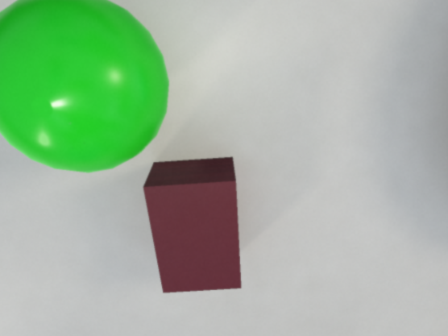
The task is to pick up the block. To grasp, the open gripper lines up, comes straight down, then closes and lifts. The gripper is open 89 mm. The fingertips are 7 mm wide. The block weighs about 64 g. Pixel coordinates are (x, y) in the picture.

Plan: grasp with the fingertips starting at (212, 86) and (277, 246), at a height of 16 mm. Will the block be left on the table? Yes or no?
Yes
